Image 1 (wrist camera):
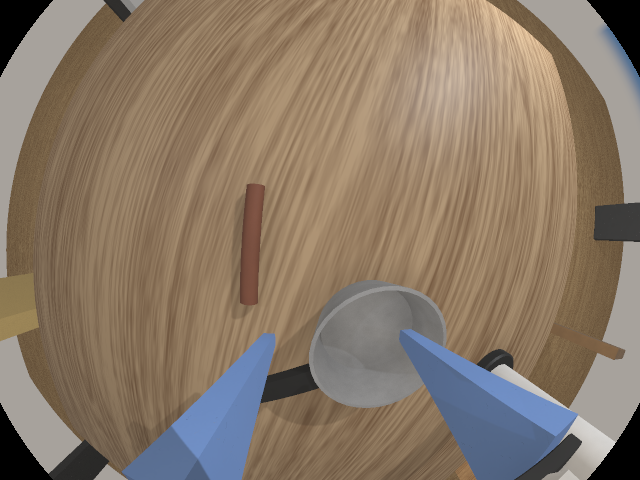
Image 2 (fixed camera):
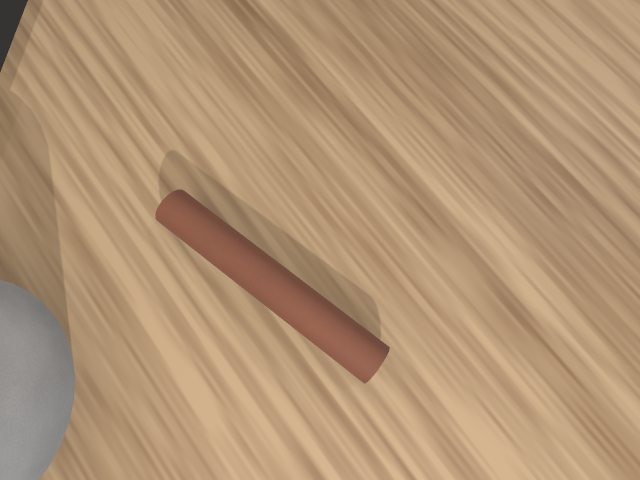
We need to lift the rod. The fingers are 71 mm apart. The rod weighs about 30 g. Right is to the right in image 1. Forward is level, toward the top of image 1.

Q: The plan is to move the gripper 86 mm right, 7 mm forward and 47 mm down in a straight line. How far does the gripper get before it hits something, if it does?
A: All the way
